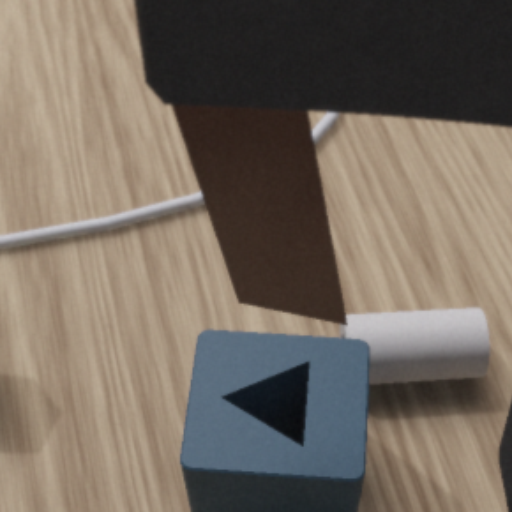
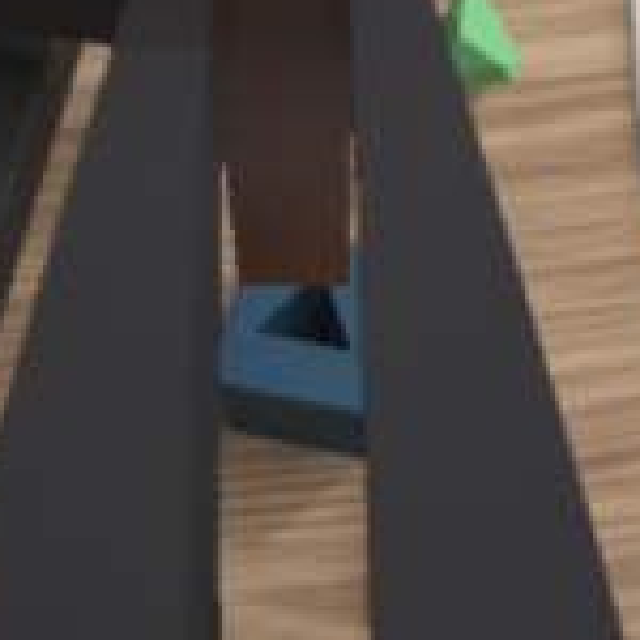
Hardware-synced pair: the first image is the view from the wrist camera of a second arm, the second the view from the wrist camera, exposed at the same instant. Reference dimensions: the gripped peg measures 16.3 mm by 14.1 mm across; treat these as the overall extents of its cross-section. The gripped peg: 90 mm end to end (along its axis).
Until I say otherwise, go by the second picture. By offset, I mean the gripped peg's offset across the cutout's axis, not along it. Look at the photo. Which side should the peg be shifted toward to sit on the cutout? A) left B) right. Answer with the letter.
B
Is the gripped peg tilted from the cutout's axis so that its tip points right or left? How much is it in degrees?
3° left
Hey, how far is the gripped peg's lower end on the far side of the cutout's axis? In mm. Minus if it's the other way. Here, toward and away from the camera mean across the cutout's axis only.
-3
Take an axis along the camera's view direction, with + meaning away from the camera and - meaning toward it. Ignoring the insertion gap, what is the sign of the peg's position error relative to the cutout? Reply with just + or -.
-
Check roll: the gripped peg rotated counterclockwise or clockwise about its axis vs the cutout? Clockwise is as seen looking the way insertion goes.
Counterclockwise
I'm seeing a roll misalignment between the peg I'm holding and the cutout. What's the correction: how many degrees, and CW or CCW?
14° CW
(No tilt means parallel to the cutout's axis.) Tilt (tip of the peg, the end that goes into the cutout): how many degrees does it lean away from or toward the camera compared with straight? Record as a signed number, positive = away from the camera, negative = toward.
-9°
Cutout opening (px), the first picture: [278, 400]
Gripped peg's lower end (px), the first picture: [303, 287]
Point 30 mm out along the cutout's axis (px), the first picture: [277, 296]
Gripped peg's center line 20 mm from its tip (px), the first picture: [280, 191]
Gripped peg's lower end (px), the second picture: [293, 259]
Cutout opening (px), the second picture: [309, 315]
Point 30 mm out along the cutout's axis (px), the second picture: [301, 245]
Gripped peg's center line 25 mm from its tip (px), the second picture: [289, 157]
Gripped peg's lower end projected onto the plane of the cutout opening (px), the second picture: [303, 334]
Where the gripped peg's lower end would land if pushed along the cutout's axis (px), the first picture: [299, 403]
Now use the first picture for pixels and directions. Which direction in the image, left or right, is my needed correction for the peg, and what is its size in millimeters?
Left, 4 mm
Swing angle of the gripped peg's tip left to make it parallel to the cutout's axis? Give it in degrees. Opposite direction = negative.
9
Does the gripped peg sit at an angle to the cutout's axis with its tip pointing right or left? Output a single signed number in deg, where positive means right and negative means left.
9
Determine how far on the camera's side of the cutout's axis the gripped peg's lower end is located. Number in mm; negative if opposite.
0
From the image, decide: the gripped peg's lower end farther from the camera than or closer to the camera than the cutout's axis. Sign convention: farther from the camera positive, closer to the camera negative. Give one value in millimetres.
0
